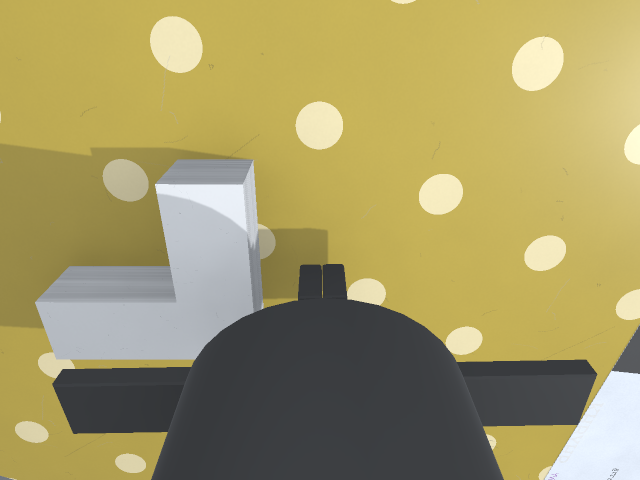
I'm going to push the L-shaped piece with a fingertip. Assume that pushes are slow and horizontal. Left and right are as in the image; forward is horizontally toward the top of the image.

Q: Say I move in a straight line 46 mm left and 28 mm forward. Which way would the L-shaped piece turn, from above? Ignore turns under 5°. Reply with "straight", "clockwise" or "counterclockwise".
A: counterclockwise

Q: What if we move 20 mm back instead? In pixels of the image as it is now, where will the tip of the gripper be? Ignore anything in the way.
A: [322, 340]

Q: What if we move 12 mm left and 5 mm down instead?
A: [289, 287]

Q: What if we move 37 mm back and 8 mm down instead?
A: [322, 358]
